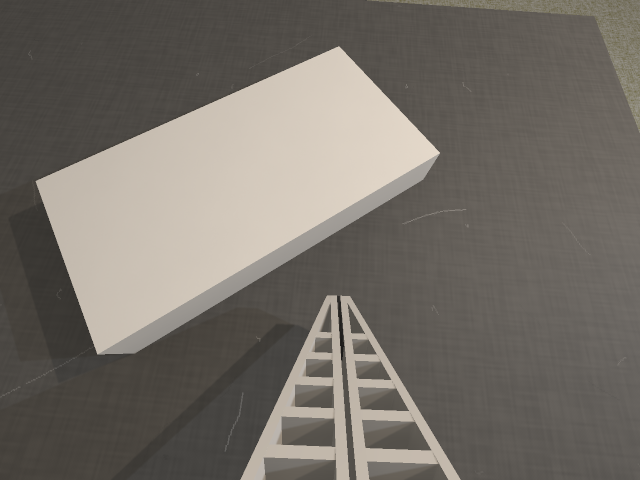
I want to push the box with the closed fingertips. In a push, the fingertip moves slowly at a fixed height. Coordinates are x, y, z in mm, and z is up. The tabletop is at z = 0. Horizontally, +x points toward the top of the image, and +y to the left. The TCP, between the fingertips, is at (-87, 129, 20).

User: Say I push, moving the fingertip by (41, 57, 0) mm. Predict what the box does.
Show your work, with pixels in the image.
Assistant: The push goes from (337, 307) to (226, 228).
In the image, it goes mostly left.
The center of mass is at (250, 180). Projected to the push's height, it's at (247, 174).
The push's line passes below the center of mass.
Pushing left, below the center of mass, turns it clockwise.
Answer: It slides, and turns clockwise by about 20° (seen from above).

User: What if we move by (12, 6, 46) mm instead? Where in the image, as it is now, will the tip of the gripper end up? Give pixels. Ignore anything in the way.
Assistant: (329, 255)

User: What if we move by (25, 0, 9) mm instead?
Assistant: (337, 252)
